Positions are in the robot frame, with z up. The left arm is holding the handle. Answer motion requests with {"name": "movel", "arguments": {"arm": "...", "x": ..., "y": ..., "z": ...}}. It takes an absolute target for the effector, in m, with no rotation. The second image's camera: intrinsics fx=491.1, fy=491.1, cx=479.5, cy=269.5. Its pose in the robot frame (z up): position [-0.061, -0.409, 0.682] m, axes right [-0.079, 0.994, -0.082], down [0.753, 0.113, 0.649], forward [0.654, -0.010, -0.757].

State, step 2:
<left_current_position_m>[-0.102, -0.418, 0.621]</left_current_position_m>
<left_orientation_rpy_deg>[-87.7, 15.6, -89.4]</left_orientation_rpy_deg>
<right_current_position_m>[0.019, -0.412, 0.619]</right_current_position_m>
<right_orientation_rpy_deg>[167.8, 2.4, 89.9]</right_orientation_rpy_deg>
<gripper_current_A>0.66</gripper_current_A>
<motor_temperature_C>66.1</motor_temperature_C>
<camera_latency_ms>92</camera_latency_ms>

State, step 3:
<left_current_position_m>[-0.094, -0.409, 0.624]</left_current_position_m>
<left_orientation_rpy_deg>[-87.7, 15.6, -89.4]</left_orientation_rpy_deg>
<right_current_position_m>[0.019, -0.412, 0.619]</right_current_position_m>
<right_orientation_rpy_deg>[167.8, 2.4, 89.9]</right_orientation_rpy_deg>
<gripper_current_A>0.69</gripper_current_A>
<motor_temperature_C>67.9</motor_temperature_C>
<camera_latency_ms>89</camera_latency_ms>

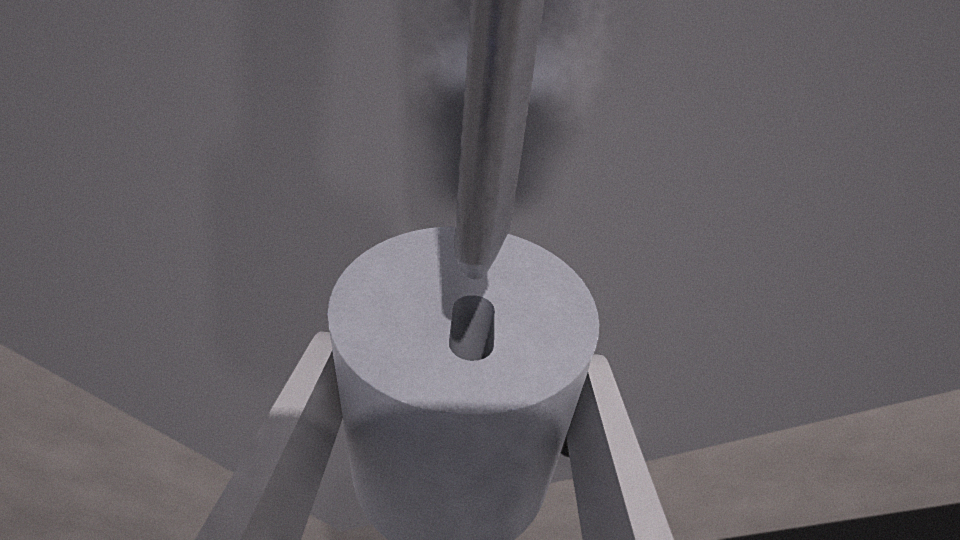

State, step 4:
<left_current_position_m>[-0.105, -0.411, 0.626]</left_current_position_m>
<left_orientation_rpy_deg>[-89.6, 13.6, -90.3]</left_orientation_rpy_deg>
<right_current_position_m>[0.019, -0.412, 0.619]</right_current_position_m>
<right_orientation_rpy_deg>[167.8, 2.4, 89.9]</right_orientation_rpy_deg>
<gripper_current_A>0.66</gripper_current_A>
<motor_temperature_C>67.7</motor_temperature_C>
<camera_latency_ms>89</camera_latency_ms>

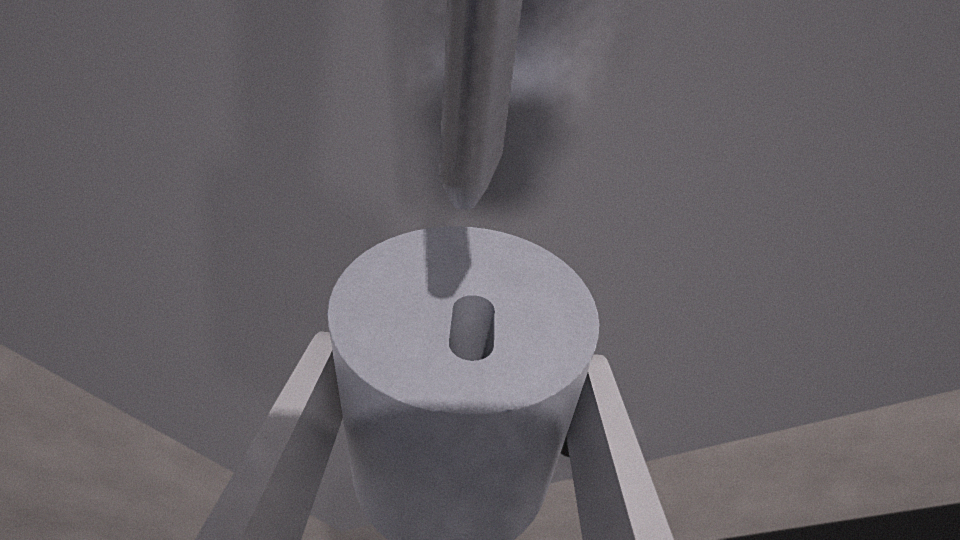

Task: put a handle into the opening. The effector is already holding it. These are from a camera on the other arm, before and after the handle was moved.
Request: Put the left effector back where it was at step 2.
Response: {"name": "movel", "arguments": {"arm": "left", "x": -0.102, "y": -0.418, "z": 0.621}}
